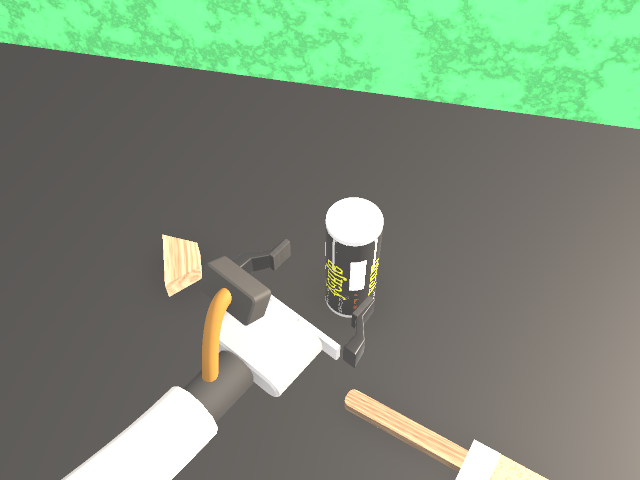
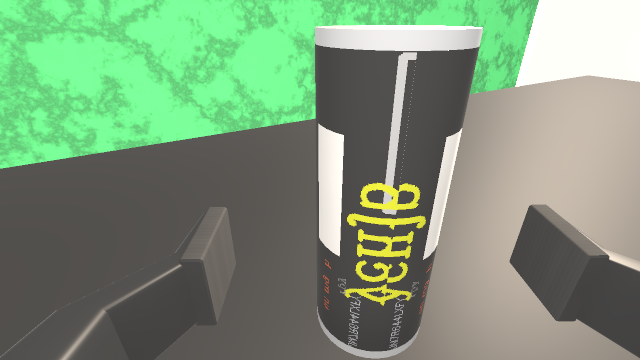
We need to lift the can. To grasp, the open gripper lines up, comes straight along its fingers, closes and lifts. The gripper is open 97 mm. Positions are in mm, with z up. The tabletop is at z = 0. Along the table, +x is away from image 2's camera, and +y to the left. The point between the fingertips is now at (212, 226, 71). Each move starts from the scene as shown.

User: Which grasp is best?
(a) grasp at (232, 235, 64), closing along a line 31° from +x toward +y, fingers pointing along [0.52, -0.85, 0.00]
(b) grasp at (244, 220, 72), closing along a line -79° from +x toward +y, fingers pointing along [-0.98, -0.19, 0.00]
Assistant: (b)

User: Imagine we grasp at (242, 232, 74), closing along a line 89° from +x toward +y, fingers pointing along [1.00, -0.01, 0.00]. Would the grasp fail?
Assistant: No.

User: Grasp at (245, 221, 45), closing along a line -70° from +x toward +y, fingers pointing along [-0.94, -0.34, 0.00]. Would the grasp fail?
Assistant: No.

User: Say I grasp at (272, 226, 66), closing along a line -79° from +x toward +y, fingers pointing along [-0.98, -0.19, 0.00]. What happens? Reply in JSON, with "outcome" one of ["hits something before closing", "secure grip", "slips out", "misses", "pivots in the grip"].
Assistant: {"outcome": "misses"}

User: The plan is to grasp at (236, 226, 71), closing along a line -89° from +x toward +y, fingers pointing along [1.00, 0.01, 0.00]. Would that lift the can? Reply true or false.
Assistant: true

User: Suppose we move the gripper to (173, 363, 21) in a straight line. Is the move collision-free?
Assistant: No.
